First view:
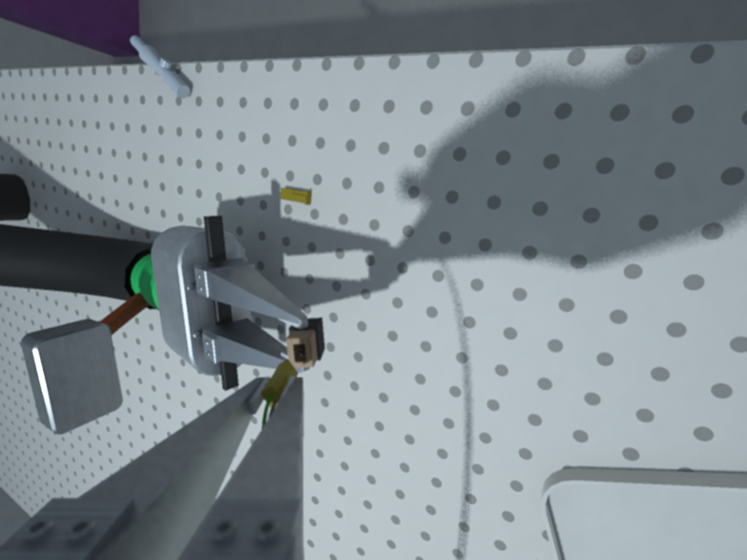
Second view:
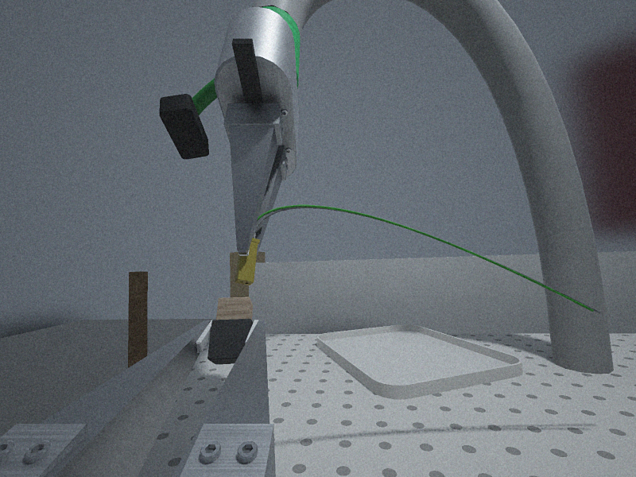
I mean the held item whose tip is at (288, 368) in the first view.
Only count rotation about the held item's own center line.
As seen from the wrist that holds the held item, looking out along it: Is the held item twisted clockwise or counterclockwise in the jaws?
counterclockwise
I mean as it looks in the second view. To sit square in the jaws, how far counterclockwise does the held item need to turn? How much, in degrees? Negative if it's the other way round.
32
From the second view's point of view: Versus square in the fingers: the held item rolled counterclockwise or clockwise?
clockwise
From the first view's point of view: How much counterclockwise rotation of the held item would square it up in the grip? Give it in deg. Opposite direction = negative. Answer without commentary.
-32
